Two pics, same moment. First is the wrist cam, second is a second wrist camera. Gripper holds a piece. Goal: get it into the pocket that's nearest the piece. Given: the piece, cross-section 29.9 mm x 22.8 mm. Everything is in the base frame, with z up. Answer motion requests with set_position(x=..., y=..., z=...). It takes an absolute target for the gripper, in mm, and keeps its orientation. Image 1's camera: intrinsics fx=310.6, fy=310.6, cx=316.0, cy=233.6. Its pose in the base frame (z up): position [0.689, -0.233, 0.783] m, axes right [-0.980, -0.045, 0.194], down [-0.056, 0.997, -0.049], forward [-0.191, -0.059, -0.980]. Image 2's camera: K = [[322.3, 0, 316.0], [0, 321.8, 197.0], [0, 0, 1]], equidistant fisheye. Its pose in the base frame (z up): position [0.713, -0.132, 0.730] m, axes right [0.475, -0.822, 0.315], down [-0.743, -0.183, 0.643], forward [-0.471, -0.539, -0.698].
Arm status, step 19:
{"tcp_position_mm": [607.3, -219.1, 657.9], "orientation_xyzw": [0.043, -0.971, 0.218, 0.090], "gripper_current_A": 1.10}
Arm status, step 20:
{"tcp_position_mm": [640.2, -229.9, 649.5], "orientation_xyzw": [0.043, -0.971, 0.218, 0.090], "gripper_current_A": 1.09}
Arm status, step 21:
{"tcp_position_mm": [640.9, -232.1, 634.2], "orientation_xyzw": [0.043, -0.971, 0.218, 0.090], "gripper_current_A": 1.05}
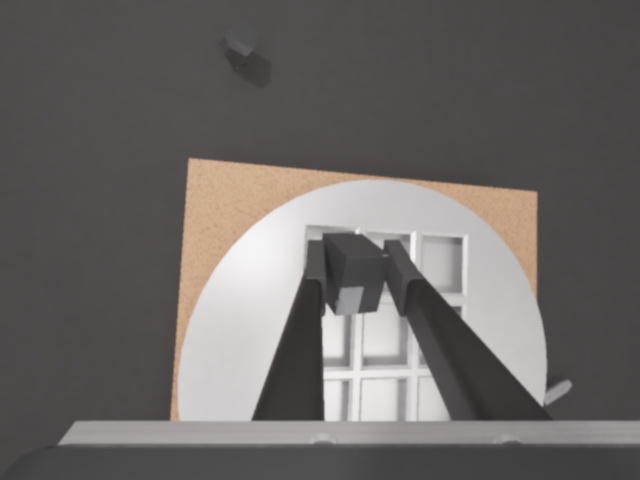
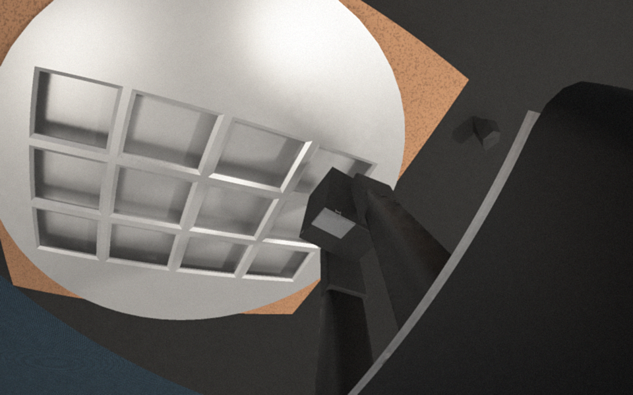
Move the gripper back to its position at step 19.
set_position(x=607.3, y=-219.1, z=657.9)
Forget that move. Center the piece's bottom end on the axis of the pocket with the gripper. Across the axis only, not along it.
set_position(x=640.9, y=-231.0, z=634.2)
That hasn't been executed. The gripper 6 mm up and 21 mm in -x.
set_position(x=619.9, y=-232.1, z=640.2)
